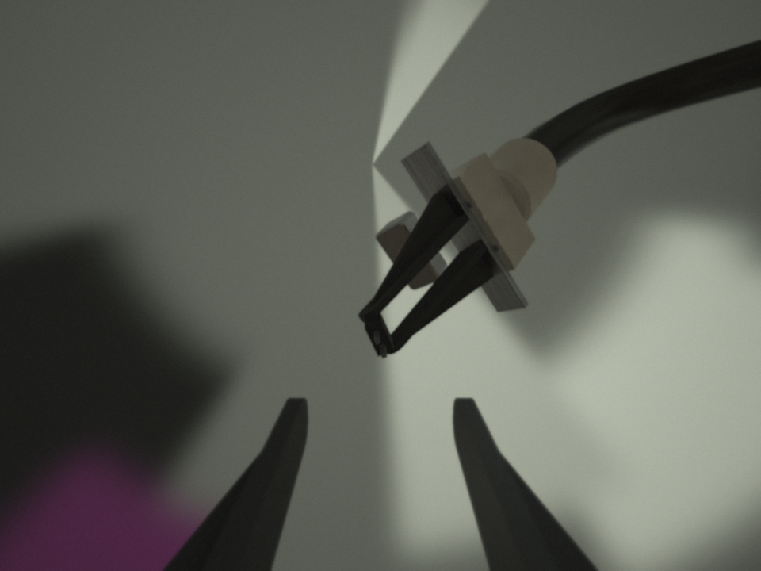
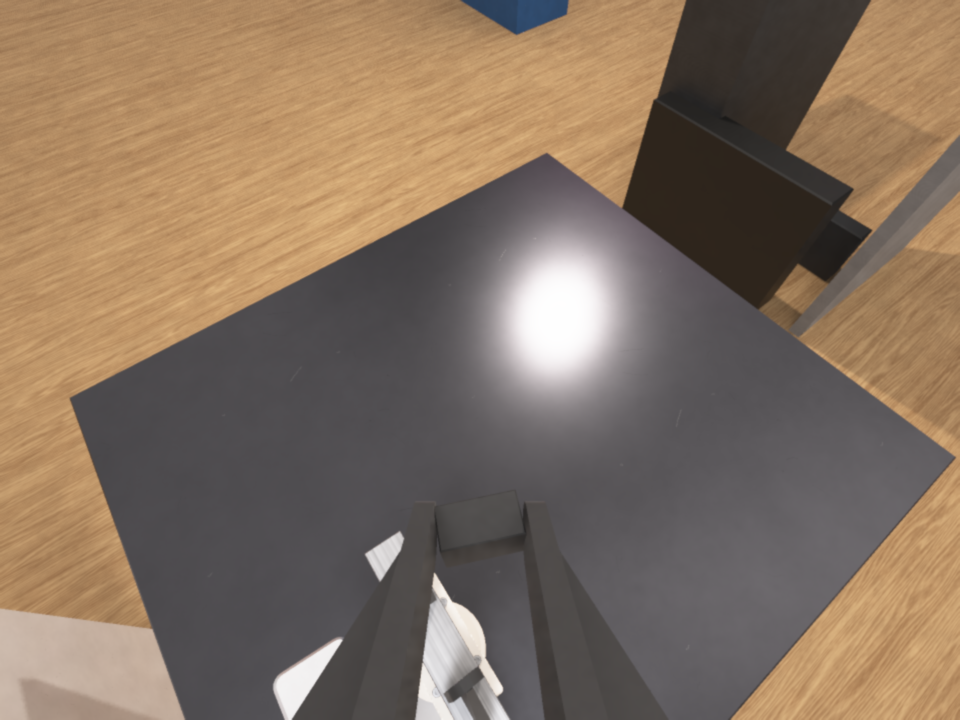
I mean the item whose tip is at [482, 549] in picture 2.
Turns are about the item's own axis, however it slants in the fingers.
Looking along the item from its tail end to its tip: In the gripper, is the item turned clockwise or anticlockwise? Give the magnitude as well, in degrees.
Anticlockwise, 11.4°
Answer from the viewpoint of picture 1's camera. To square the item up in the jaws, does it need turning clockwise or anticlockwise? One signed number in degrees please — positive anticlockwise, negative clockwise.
11.4
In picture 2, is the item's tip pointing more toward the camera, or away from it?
Away
